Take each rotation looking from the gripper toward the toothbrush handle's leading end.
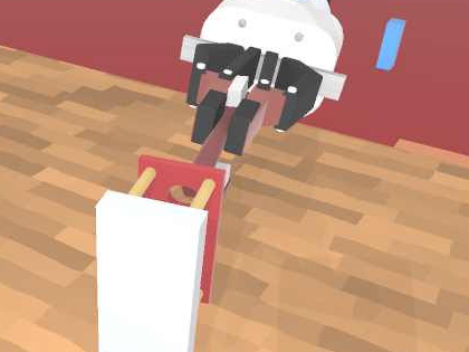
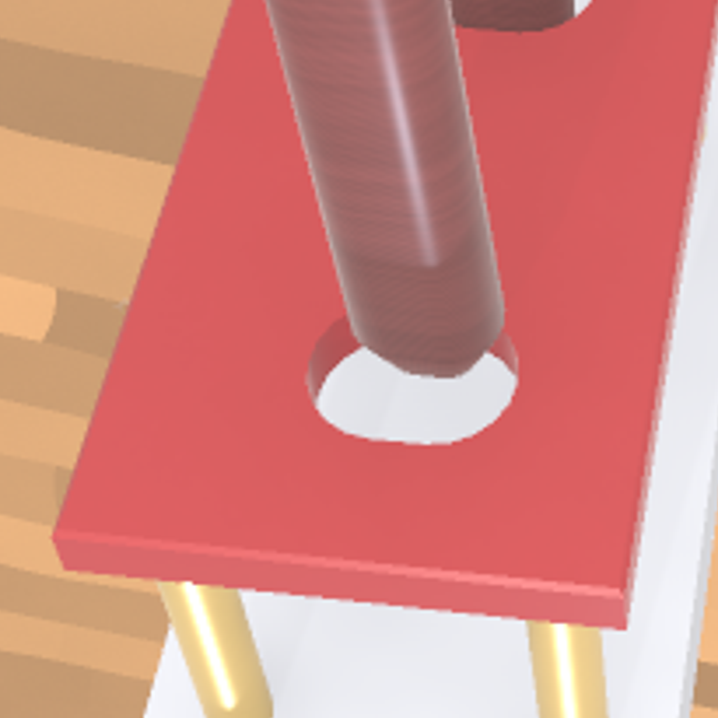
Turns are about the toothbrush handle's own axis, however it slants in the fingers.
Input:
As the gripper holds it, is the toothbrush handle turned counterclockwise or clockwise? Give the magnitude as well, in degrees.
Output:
9° clockwise

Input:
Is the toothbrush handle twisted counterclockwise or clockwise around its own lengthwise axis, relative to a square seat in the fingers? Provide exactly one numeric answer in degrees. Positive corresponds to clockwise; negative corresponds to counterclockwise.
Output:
9

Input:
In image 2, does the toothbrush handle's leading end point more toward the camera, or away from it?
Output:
Away
